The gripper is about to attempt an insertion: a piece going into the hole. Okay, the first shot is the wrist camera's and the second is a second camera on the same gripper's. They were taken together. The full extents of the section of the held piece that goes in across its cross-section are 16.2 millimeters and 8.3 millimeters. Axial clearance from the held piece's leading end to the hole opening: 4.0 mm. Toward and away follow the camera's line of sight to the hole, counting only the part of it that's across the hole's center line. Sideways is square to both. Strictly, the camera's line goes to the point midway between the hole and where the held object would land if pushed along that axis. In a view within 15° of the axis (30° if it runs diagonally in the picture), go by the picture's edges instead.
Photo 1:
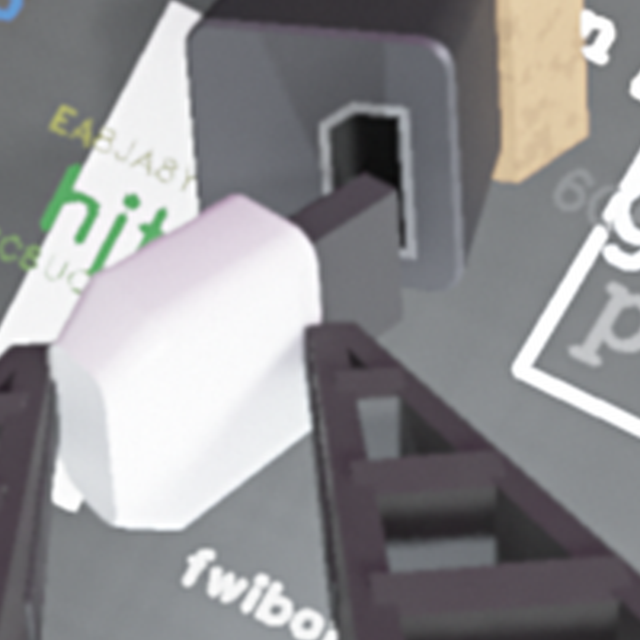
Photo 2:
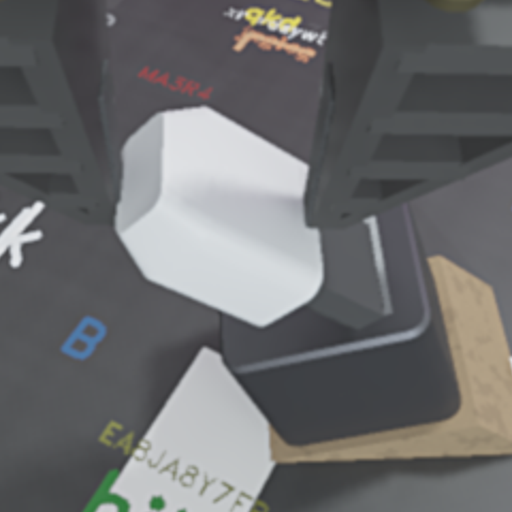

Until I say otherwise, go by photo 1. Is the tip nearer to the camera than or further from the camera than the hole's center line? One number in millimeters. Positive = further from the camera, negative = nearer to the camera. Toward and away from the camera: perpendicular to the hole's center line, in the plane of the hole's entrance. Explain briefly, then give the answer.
Photo 1: tip at (374, 239), hole at (366, 178)
Photo 2: tip at (357, 280), hole at (349, 270)
Let g be the gap along the axis, d the offset away from photo 1's camera, and s the offset to the right in photo 1
s ≈ 3.7 mm
In photo 1 it looks 5.4 mm out along the axis: 0.55 g + 0.83 d - 0.02 s = 5.4
In photo 2 it looks -2.0 mm out along the axis: 0.59 g - 0.63 d - 0.51 s = -2.0
Solving: g = 4.0 mm, d = 3.9 mm
Answer: 3.9

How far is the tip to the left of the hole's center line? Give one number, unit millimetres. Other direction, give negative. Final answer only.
-3.7

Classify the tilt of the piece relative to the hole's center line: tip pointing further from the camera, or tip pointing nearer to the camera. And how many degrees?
14° nearer

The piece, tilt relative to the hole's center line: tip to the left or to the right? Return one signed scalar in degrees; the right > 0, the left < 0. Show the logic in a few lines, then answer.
Tip at (374, 239)
30 mm back along its center line: (172, 374)
If it were straight, that would be at (295, 418)
The difference has a component of 133.8 px to the left
At about 10.58 px/mm, that's 133.8 / 10.58 = 12.6 mm
Its rear end leans asin(12.6 / 30) = 25° that way, so its tip points to the right
Answer: 25

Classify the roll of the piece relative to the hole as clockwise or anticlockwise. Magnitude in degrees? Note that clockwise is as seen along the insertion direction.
1° clockwise

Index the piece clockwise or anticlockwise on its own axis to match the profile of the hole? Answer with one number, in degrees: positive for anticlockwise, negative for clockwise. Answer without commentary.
1
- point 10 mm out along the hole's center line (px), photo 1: (344, 225)
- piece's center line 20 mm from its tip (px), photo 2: (260, 232)
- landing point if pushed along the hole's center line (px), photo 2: (364, 294)
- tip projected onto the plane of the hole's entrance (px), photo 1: (383, 220)
